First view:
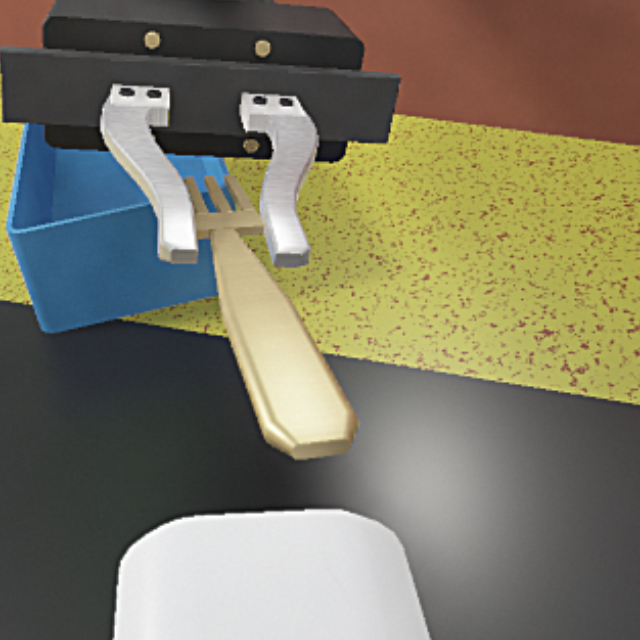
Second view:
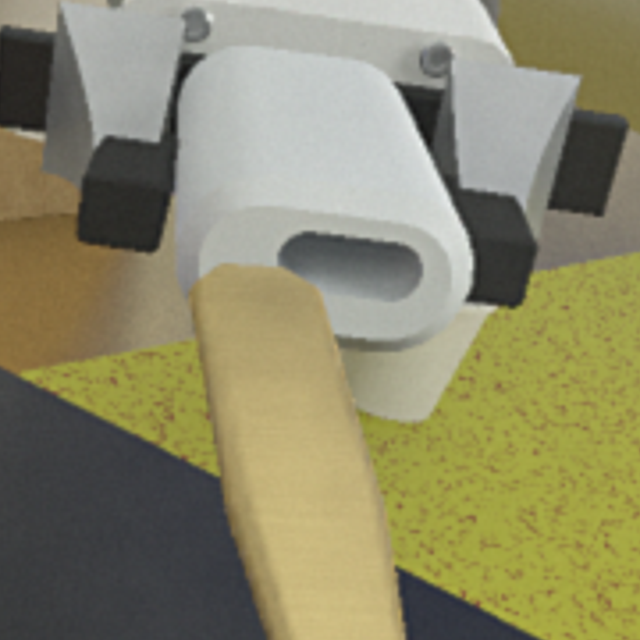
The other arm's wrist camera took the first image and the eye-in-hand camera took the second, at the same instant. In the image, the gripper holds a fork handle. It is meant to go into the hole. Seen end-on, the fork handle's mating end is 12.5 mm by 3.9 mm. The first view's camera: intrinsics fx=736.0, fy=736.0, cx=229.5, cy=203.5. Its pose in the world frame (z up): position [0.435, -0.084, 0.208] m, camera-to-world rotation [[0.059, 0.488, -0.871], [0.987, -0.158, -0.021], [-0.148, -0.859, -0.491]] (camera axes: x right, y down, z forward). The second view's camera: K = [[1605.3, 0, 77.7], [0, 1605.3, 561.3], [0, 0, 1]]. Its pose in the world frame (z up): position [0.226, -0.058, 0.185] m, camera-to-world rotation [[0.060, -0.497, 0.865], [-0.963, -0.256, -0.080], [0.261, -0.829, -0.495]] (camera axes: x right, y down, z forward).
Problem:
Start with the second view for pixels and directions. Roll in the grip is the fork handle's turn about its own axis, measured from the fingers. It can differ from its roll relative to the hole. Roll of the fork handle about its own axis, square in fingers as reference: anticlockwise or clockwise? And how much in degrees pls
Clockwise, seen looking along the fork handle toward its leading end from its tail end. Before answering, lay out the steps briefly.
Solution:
Across its leading end, its midline runs from (211, 273) to (289, 278)
Square in the fingers, that would run from (210, 276) to (290, 275)
So it's rolled about 5° clockwise
=> clockwise, 5°

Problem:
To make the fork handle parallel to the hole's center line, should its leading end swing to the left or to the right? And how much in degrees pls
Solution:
right, 3°

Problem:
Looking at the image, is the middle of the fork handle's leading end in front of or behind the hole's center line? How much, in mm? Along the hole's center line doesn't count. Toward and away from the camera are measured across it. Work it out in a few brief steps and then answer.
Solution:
The second view: leading end at (250, 275), hole at (349, 266)
The first view: leading end at (321, 448), hole at (239, 545)
Let g be the gap along the axis, d the offset away from the second view's camera, and s the offset to the right in the second view
s ≈ -9.6 mm
In the second view it looks -1.8 mm out along the axis: 0.34 g + 0.94 d + 0.08 s = -1.8
In the first view it looks 9.9 mm out along the axis: 0.81 g - 0.53 d + 0.23 s = 9.9
Solving: g = 11.5 mm, d = -5.3 mm
=> in front, 5.3 mm

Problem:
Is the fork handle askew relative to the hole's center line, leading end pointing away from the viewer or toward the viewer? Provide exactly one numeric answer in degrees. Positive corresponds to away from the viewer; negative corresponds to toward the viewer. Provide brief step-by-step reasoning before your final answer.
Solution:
Leading end at (250, 275)
30 mm back along its center line: (295, 466)
If it were straight, that would be at (263, 406)
The difference has a component of 68.9 px away from the viewer
At about 11.43 px/mm, that's 68.9 / 11.43 = 6.0 mm
Its tail end leans asin(6.0 / 30) = 12° that way, so its leading end points toward the viewer
=> -12

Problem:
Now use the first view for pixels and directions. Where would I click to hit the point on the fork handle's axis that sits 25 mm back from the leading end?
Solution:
(273, 345)

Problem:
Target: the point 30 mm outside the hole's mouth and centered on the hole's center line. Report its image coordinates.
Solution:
(224, 359)

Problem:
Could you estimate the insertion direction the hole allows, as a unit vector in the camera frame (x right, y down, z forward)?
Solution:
[0.06, 0.49, -0.87]

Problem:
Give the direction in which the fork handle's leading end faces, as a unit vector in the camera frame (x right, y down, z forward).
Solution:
[0.18, 0.33, -0.93]

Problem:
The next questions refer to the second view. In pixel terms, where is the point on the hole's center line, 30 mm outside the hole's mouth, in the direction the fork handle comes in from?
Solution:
(380, 385)

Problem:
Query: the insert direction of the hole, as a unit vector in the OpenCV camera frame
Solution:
[0.06, -0.49, 0.87]

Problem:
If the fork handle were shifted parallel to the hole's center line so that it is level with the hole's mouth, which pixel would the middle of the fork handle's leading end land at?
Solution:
(246, 237)

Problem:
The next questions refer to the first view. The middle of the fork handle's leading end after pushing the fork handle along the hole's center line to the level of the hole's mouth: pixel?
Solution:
(338, 530)

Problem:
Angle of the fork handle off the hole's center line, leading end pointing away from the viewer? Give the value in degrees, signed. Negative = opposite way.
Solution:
-9

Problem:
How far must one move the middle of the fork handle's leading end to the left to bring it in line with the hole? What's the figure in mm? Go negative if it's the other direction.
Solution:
10.9
